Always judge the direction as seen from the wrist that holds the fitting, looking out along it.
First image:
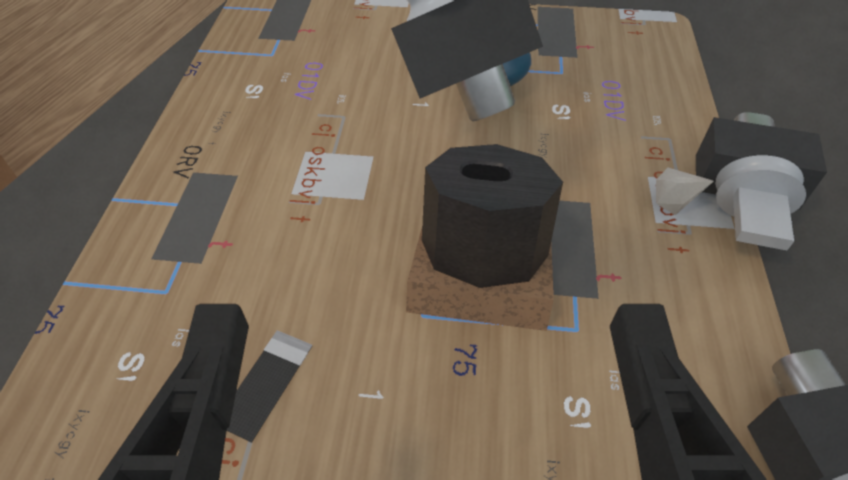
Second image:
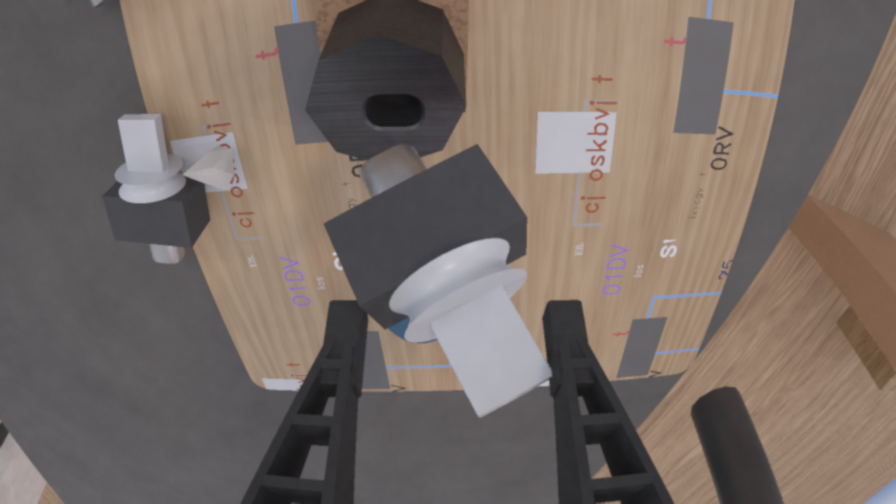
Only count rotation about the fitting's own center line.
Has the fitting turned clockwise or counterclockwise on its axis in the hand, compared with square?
counterclockwise
